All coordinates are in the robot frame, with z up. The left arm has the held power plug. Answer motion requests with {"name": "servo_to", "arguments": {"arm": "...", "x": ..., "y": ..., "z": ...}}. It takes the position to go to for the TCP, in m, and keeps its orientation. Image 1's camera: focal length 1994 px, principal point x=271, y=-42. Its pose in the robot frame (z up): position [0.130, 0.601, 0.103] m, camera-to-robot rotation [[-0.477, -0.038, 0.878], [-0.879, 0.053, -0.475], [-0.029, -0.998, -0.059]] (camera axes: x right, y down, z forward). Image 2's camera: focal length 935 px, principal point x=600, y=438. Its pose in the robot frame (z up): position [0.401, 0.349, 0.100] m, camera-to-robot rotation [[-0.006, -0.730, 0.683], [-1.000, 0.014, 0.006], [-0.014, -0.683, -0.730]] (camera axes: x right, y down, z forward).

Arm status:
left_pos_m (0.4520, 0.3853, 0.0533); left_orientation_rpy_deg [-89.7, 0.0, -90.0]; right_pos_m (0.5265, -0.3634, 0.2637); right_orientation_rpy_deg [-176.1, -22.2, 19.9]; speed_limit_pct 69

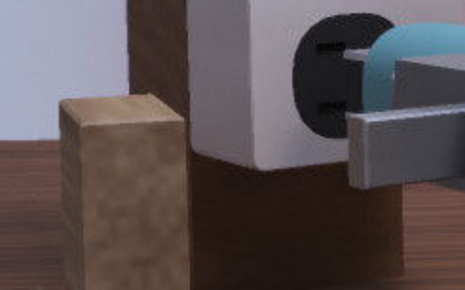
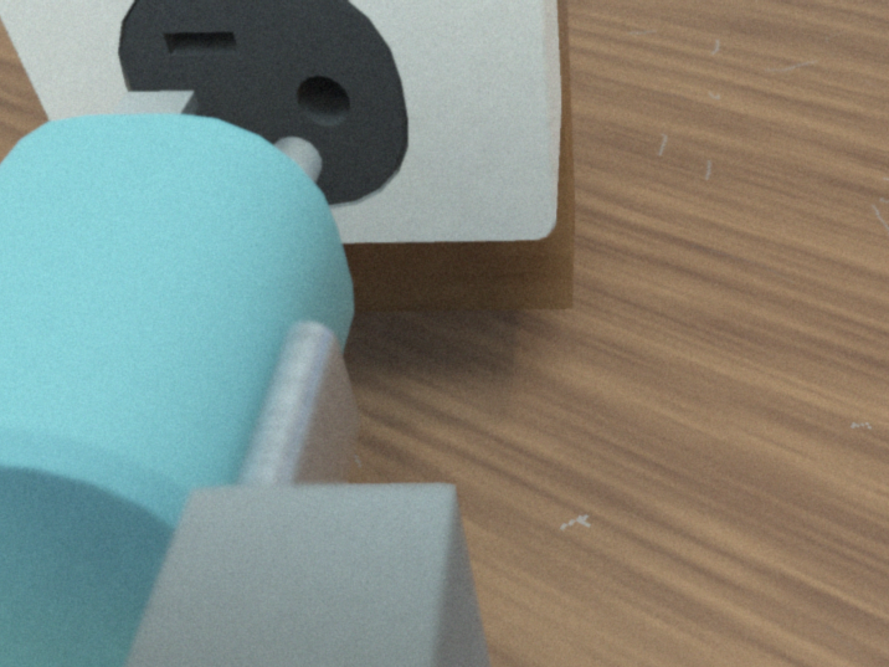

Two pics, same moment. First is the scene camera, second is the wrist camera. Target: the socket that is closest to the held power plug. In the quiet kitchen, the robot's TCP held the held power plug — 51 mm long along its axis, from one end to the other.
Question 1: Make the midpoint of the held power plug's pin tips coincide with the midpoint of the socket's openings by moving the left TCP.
{"name": "servo_to", "arguments": {"arm": "left", "x": 0.4630, "y": 0.3849, "z": 0.0534}}
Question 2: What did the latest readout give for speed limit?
69%
